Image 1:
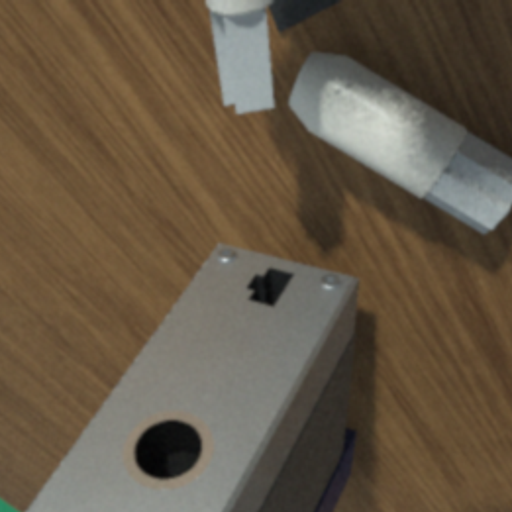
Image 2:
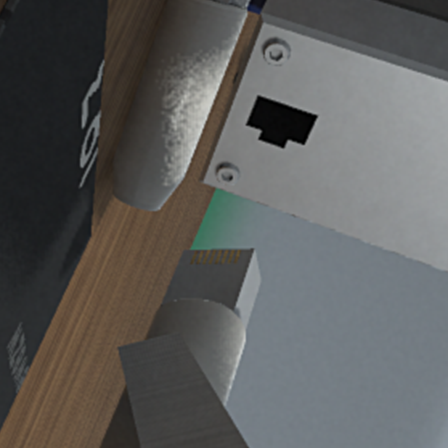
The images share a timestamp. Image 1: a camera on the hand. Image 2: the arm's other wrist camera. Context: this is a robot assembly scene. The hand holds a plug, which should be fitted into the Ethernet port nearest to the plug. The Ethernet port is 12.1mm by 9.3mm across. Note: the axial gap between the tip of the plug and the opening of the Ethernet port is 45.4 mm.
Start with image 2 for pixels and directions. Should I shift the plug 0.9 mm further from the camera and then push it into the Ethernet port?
No. That move goes the wrong way. Roll the plug 27.9° clockwise, as seen from its rear end. Move the plug 0.9 mm nearer to the camera. Then push it straight in.
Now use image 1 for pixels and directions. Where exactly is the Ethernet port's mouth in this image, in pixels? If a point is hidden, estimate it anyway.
(271, 286)
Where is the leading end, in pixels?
(254, 93)
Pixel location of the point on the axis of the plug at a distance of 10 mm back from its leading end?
(247, 30)
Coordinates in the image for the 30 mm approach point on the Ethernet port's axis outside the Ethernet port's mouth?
(263, 174)
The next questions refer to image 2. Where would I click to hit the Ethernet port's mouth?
(281, 120)
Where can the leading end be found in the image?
(222, 264)
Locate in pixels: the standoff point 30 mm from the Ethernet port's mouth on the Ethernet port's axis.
(246, 206)
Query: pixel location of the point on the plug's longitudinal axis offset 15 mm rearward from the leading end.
(199, 326)
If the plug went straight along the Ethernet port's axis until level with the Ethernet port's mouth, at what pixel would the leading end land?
(279, 124)
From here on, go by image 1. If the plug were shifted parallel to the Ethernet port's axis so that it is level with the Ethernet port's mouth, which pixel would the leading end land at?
(268, 285)
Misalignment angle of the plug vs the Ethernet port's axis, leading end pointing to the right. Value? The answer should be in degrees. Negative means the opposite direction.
2.1
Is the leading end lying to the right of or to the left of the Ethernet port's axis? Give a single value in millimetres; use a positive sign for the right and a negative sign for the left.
-0.8
